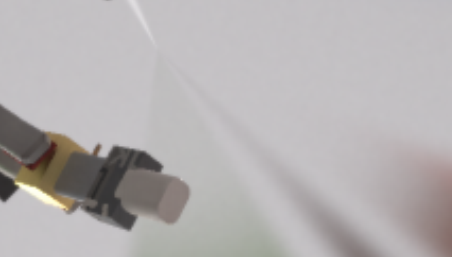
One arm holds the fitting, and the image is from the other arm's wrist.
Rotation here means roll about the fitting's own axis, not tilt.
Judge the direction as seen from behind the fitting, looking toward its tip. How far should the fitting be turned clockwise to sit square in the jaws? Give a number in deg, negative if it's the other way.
-13
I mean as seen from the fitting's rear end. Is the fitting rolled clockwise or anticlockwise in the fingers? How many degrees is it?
Clockwise, 13°
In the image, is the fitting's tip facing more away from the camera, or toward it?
Toward
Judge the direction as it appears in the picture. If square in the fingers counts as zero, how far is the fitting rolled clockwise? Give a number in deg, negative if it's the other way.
-13
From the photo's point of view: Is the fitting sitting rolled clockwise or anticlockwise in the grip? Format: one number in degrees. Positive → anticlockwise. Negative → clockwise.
+13
